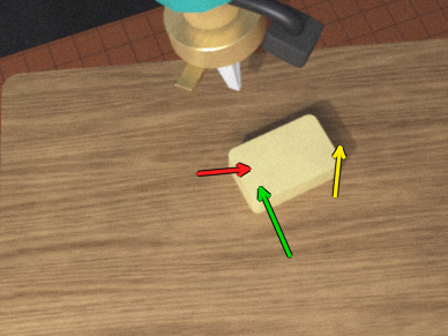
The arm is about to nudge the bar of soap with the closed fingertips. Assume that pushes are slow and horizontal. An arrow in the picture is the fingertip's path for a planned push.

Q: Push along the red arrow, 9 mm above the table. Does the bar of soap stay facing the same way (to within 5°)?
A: Yes
